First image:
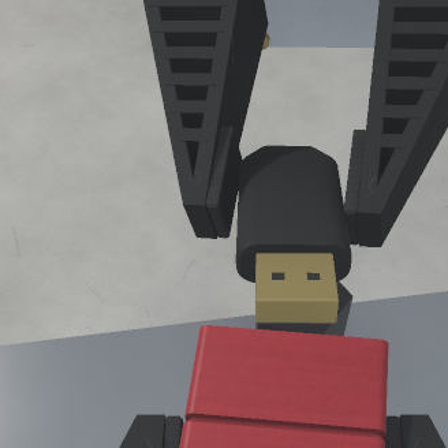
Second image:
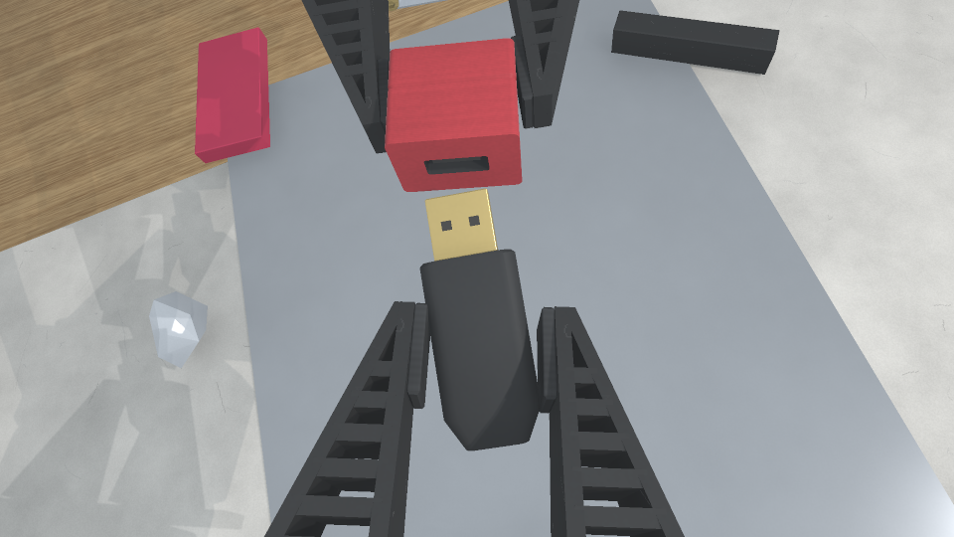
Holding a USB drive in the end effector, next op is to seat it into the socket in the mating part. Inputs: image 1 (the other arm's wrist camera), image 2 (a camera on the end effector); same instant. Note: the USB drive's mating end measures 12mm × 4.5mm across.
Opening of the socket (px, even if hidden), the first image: (293, 364)
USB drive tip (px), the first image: (296, 311)
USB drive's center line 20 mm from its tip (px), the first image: (292, 236)
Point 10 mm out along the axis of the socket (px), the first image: (298, 306)
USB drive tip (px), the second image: (456, 195)
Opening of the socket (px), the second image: (457, 165)
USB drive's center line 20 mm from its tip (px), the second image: (473, 298)
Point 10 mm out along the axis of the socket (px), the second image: (457, 209)
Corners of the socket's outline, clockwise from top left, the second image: (423, 160), (487, 155), (489, 170), (428, 174)
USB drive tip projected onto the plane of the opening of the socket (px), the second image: (456, 160)
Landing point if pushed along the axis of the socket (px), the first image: (291, 358)
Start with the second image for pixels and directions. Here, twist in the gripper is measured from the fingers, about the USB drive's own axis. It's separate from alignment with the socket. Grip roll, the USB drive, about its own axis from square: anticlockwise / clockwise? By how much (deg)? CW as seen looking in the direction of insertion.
4° anticlockwise
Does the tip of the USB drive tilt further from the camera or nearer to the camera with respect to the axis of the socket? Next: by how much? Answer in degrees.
18° nearer
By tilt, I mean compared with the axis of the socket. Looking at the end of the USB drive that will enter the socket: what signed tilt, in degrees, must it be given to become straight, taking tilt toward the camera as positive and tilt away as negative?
-18°
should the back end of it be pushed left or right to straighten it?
left
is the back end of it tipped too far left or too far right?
right
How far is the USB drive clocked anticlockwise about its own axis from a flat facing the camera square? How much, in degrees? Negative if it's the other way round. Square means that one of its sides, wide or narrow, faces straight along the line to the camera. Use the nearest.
5
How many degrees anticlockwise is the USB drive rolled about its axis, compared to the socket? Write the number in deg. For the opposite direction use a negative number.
1
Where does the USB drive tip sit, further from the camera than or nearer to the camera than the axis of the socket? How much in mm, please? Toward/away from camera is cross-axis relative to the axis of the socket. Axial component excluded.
1.7 mm nearer
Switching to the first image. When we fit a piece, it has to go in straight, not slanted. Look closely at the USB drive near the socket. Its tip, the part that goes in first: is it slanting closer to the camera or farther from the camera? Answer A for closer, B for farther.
A
